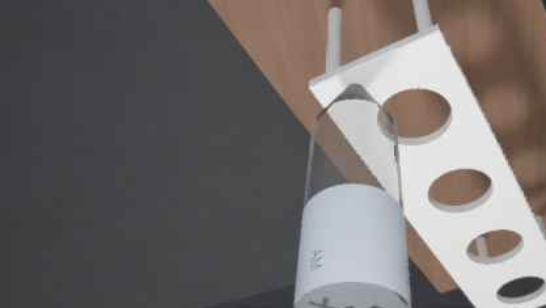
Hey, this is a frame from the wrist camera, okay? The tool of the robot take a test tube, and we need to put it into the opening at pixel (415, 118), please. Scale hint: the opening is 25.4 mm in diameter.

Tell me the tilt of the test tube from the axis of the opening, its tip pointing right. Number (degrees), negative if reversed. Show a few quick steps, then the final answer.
Tip at x=355, y=91
50 mm back along its center line: x=353, y=202
If it were straight, that would be at x=356, y=212
The difference has a component of 1.5 px left
At about 3.95 px/mm, that's 1.5 / 3.95 = 0.4 mm
Its tail end leans asin(0.4 / 50) = 0° that way
So: 0
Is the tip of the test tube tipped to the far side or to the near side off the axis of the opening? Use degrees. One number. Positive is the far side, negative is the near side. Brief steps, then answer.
Tip at x=355, y=91
50 mm back along its center line: x=353, y=202
If it were straight, that would be at x=356, y=212
The difference has a component of 9.4 px to the near side
At about 2.57 px/mm, that's 9.4 / 2.57 = 3.7 mm
Its tail end leans asin(3.7 / 50) = 4° that way, so its tip points to the far side
So: 4
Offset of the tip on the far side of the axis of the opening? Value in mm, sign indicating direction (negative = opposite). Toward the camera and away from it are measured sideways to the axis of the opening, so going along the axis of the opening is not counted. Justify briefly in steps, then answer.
Tip at x=355, y=91, opening at x=415, y=118
Gap along the axis ≈ 0.4 mm
Pushed straight in, it lands at x=355, y=90
Its miss has a component of 32.1 px to the near side
Scale that way ≈ 2.37 px/mm
Offset = 32.1 / 2.37 = 13.5 mm
So: -13.5
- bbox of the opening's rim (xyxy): [377, 88, 452, 145]
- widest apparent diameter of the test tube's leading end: 19 px
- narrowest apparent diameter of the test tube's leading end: 16 px
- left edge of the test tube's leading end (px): x=345, y=92
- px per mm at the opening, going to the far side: 2.3
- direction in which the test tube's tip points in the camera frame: [0.00, -0.52, 0.85]
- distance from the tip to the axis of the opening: 23.2 mm
